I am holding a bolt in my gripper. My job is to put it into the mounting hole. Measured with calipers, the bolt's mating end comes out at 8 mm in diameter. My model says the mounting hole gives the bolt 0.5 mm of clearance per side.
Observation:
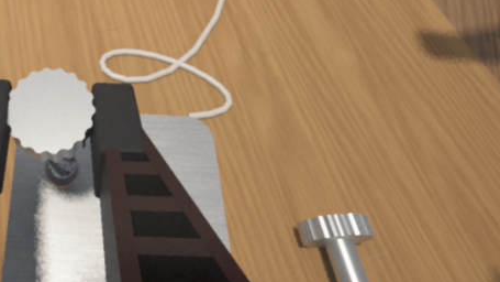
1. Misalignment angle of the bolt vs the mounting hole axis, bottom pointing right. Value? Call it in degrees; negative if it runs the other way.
4
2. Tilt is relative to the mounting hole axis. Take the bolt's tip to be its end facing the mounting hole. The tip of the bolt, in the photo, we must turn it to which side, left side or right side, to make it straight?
left
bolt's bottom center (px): (62, 163)
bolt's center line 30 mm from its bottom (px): (52, 122)
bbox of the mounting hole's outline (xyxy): [46, 152, 77, 185]
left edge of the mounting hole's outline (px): (46, 168)
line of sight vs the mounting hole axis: 17°
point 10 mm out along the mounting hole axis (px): (62, 157)
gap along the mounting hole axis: 0.7 cm
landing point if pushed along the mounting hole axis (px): (62, 171)
